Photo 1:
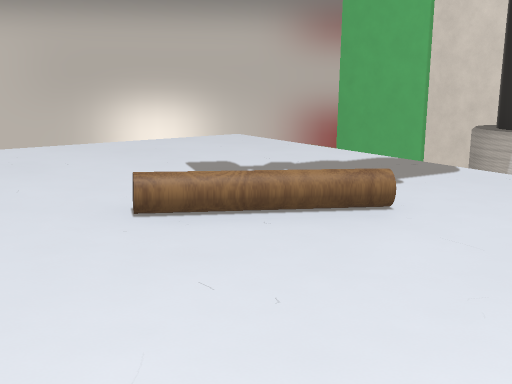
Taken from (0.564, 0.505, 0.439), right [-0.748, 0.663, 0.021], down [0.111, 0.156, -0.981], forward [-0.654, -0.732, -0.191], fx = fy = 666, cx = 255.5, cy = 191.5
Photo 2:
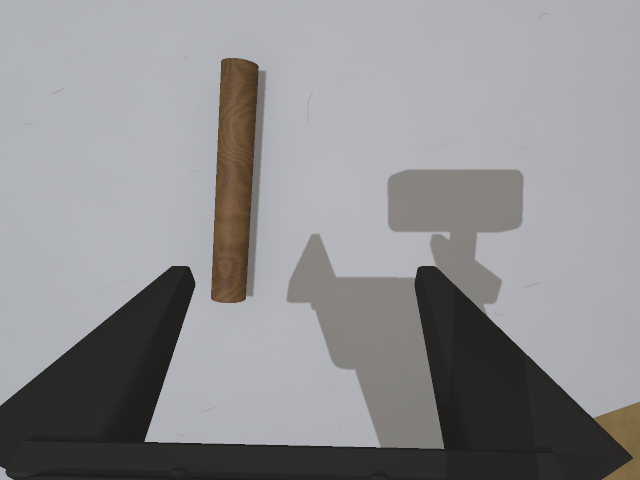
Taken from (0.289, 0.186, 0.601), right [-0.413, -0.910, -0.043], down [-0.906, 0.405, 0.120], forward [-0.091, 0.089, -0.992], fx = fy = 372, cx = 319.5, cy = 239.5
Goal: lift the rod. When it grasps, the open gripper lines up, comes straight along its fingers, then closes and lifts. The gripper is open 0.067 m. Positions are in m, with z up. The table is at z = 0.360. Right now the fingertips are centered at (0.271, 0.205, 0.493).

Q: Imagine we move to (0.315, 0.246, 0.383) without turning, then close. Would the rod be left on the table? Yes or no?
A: Yes

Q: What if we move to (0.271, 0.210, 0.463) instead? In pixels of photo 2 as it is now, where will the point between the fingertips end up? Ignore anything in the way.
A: (296, 264)

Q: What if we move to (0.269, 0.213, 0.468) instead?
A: (291, 276)

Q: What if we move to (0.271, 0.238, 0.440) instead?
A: (246, 279)

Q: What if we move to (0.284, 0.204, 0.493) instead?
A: (286, 235)
